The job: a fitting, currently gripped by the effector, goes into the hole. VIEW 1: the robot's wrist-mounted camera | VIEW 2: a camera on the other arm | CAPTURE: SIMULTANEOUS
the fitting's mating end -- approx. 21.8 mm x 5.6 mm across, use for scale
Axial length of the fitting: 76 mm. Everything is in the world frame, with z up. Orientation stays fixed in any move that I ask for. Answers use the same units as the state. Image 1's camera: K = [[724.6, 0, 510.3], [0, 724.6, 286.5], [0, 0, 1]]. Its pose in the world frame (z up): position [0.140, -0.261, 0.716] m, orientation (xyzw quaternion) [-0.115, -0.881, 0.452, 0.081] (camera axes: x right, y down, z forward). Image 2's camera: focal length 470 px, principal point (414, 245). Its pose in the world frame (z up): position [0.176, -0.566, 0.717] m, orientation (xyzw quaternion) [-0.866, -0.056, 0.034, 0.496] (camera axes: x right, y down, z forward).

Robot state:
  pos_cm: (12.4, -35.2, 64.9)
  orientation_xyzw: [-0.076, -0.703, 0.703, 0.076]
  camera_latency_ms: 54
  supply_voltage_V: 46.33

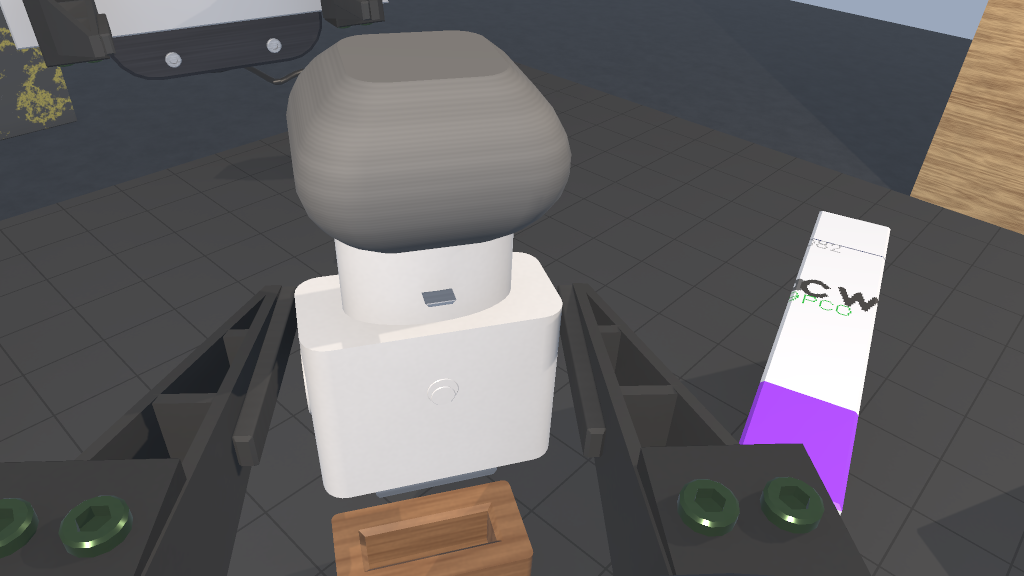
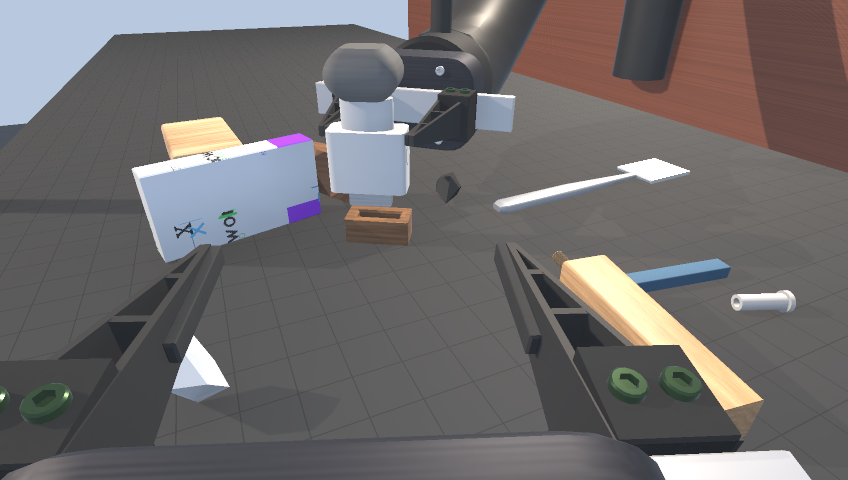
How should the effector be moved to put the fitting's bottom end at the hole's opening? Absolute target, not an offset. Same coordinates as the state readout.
(12.6, -34.6, 64.0)
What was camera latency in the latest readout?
54 ms
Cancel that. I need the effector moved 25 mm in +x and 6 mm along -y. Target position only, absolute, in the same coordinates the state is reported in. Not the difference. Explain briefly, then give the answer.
Now at (12.4, -35.2, 64.9)
Move by (2.5, -0.6, 0.0)
x: 12.4 + 2.5 = 14.9
y: -35.2 - 0.6 = -35.8
z: 64.9 + 0.0 = 64.9
Answer: (14.9, -35.8, 64.9)
